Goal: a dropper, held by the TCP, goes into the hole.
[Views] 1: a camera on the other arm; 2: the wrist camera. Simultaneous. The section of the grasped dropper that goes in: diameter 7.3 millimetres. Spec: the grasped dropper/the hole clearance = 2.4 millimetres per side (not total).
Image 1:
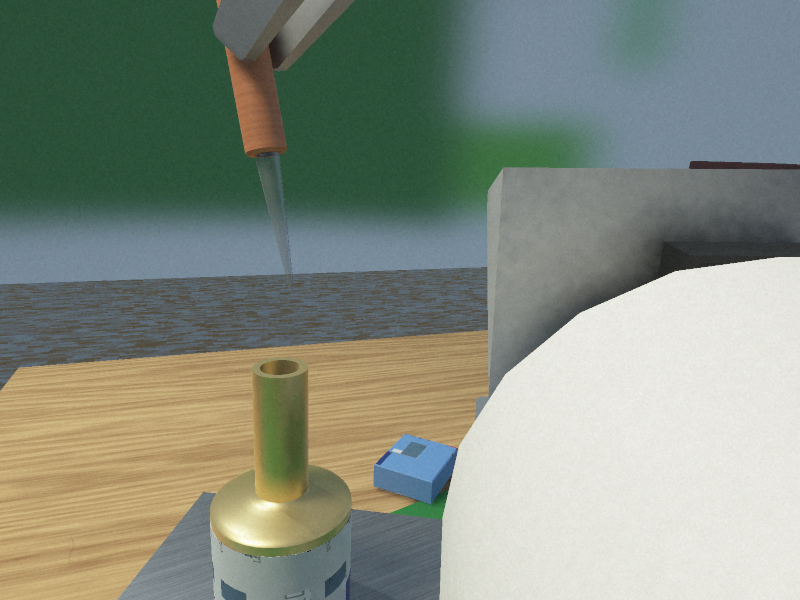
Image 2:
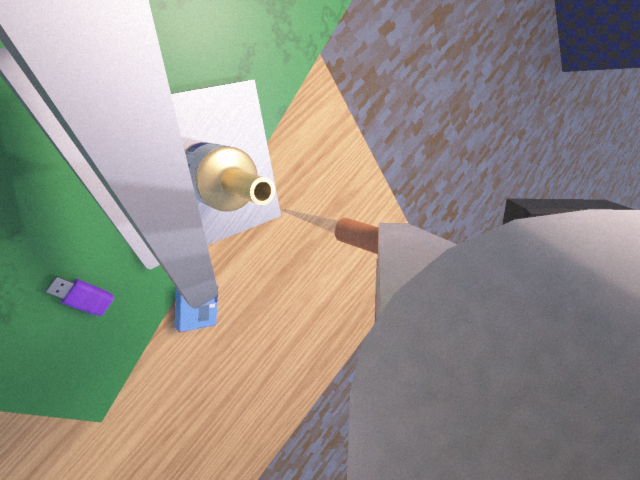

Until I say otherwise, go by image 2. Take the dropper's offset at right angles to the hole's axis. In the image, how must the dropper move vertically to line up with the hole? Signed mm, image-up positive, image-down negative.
+6.2 mm

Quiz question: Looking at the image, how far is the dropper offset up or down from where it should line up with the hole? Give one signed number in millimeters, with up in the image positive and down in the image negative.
-6.2 mm

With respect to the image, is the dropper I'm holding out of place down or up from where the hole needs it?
down

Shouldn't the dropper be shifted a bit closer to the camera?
Yes

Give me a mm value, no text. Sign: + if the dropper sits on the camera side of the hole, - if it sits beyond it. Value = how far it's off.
-2.1

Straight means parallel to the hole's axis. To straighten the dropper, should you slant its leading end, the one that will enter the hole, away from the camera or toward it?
away

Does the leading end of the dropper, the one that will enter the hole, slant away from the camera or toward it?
toward

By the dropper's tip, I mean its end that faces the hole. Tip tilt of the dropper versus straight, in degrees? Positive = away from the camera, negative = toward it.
-14°
